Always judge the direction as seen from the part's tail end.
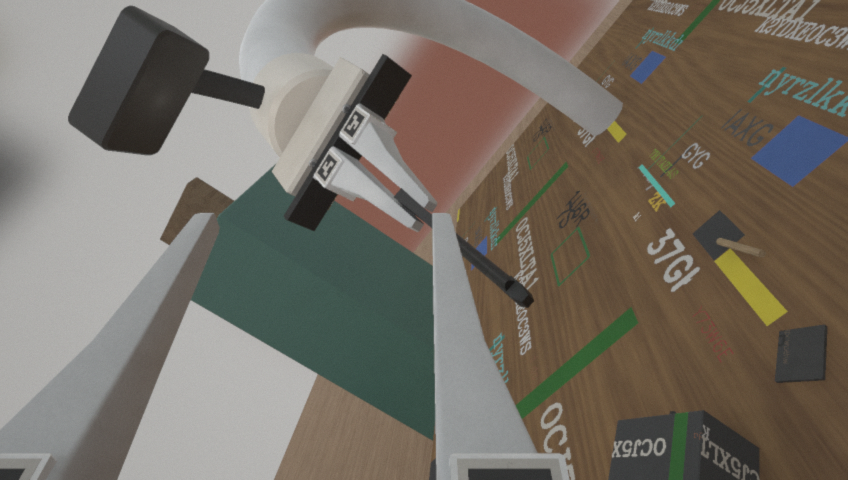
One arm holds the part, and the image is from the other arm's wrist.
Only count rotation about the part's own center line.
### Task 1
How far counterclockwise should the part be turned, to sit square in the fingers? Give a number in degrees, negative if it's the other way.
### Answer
-12
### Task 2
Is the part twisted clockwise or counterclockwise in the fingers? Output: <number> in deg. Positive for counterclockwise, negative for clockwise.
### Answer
+12
